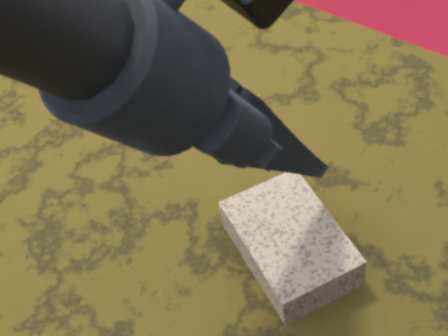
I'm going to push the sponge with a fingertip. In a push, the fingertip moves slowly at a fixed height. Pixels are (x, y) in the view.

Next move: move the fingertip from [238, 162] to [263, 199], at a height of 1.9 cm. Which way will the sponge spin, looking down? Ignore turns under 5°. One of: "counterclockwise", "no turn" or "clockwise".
no turn
